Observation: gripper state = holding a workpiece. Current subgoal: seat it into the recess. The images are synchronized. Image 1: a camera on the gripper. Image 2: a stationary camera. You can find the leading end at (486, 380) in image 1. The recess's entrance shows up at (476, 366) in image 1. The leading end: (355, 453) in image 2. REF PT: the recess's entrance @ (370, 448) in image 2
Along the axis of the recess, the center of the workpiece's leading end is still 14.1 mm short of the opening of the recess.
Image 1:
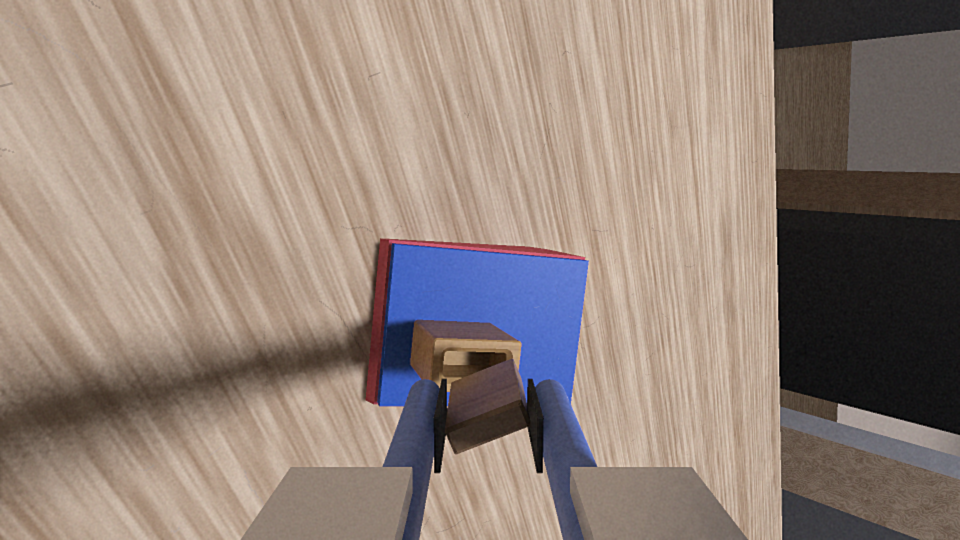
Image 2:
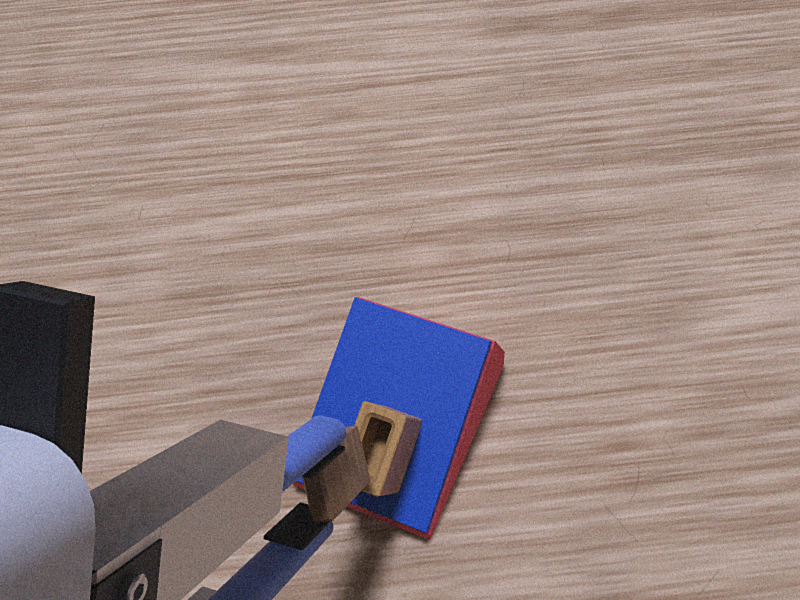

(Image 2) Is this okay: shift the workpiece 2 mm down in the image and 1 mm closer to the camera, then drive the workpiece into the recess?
Not yet. That move goes the wrong way. Tilt the workpiece's back end 18 degrees up in the image and 4 degrees closer to the camera, pivoting on its leading end. Twist it 29 degrees clockwise, as seen from its back end. Move the workpiece 2 mm up in the image and 1 mm closer to the camera. Then push it straight in.
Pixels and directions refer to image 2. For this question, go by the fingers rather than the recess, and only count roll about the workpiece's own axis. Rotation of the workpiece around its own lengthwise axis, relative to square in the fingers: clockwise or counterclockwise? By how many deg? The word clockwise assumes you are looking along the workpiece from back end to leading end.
Counterclockwise, 22 degrees
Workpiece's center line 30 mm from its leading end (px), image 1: (487, 425)
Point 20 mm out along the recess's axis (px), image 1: (500, 388)
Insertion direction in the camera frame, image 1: [-0.32, -0.12, 0.94]
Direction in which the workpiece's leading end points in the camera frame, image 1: [0.00, -0.13, 0.99]
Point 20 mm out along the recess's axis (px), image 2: (352, 447)
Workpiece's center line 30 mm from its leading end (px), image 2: (317, 488)
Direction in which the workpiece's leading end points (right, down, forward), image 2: [0.29, -0.13, 0.95]
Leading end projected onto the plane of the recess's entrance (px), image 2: (367, 453)
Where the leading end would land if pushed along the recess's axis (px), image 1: (470, 365)
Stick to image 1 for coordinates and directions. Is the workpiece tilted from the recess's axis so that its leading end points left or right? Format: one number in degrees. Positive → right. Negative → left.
18
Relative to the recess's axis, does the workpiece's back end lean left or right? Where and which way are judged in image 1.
Left
